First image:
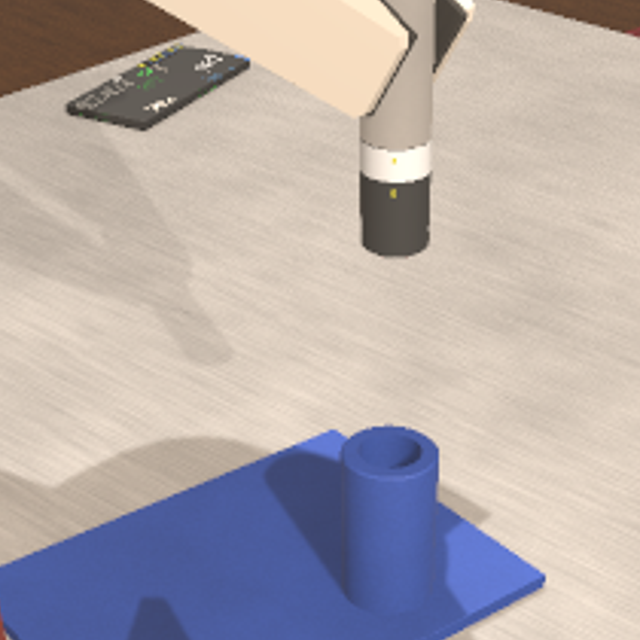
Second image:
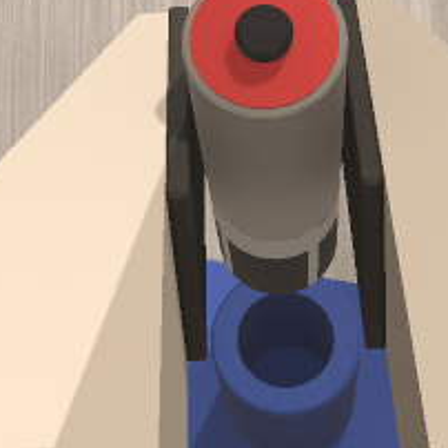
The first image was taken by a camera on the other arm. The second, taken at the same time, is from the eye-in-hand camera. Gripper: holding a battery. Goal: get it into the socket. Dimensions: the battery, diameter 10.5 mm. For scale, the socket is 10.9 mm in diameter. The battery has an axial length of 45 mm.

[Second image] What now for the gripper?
It's lined up and straight, so slide it straight in.
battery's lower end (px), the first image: (394, 244)
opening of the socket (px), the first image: (390, 450)
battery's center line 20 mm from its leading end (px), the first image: (395, 112)
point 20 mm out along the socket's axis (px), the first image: (392, 345)
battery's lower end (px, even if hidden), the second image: (278, 238)
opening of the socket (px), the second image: (285, 339)
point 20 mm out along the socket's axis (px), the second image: (281, 291)
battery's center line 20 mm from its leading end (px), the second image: (273, 164)
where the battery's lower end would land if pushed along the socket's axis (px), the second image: (285, 337)
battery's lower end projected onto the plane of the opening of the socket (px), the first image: (390, 451)
